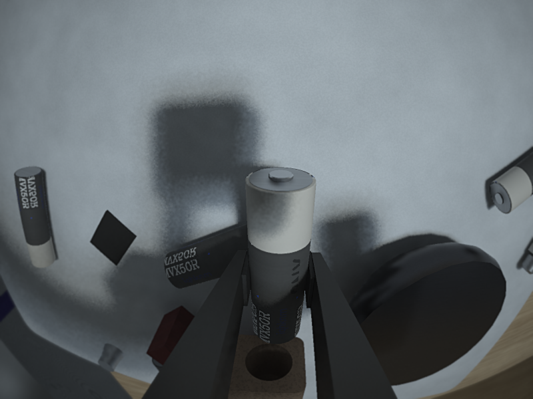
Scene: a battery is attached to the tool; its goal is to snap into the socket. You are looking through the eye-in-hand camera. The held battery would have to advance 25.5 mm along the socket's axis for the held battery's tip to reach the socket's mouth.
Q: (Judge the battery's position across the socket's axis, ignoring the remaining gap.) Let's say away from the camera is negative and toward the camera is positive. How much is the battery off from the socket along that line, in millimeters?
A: -3.6 mm

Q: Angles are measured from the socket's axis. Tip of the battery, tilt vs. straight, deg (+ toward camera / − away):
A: -4°

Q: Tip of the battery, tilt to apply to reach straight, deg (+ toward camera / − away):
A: 4°

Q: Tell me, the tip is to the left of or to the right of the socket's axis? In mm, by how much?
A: Right, 3.0 mm

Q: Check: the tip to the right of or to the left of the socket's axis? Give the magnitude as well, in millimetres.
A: Right, 3.0 mm

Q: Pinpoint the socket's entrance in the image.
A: (268, 361)

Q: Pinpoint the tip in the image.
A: (276, 325)

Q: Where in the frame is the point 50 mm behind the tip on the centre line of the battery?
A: (279, 234)

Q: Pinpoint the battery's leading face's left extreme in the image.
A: (253, 324)

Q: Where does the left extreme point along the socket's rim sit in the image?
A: (245, 360)

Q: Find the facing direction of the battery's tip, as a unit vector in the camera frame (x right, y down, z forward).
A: [0.00, 0.90, 0.44]

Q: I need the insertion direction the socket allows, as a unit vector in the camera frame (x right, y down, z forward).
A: [0.00, 0.93, 0.37]

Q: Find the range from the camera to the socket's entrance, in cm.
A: 14.0 cm

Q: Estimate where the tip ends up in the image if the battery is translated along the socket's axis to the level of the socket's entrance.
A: (275, 356)

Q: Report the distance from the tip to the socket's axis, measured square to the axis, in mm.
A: 4.7 mm

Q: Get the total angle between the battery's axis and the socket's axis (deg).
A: 4°
